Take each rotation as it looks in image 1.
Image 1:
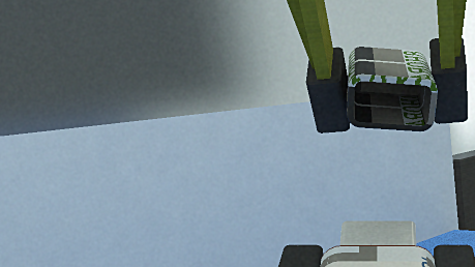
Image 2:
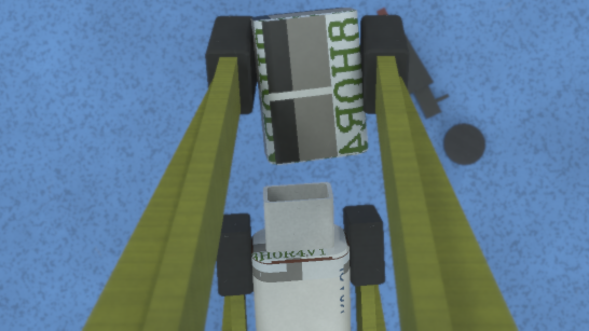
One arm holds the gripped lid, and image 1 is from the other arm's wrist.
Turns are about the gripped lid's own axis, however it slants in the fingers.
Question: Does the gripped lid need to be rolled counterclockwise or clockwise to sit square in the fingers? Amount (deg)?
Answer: 10° counterclockwise
